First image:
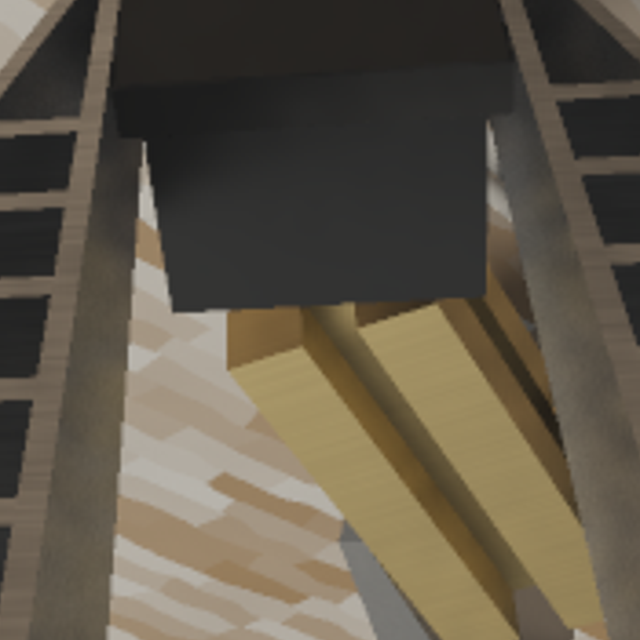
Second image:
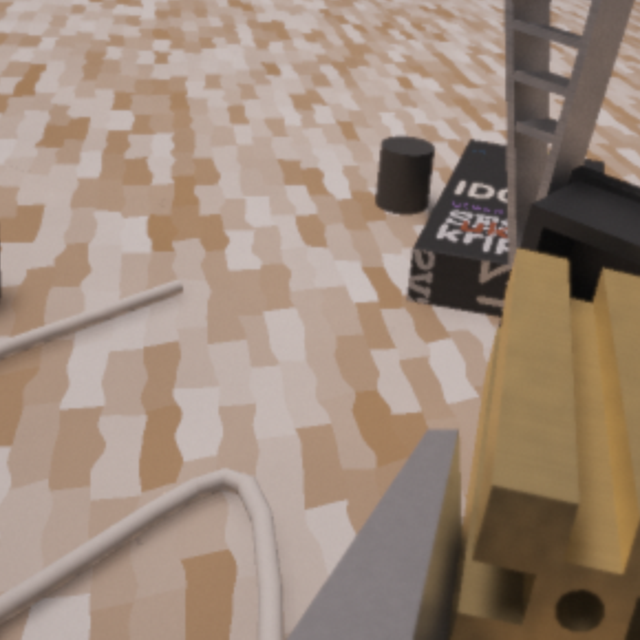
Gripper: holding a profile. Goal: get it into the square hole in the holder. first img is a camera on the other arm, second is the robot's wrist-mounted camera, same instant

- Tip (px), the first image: (323, 252)
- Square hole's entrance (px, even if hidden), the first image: (319, 194)
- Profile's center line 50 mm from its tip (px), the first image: (520, 536)
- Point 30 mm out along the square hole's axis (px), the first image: (335, 406)
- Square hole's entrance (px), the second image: (585, 310)
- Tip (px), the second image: (568, 326)
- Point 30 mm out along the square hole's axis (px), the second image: (502, 389)
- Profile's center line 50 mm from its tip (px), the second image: (578, 588)
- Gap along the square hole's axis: 8 mm
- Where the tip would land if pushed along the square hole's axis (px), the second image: (585, 310)
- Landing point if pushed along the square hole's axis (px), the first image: (319, 194)
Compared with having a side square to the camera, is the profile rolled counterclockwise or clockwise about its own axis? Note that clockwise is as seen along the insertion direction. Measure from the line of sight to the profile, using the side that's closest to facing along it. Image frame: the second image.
Clockwise
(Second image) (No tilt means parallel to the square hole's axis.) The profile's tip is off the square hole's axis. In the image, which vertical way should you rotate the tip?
Down
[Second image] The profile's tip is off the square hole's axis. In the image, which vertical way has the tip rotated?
Up
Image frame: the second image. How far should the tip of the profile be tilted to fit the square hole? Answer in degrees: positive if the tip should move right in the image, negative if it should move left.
+21.5°
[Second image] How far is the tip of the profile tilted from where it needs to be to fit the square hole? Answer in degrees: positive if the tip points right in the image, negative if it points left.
-21.5°
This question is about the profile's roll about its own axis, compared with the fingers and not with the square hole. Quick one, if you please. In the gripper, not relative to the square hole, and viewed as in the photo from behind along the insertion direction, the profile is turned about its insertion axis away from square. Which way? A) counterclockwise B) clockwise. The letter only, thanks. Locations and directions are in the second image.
B
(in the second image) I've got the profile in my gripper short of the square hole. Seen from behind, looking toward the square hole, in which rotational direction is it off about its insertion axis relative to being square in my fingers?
Clockwise
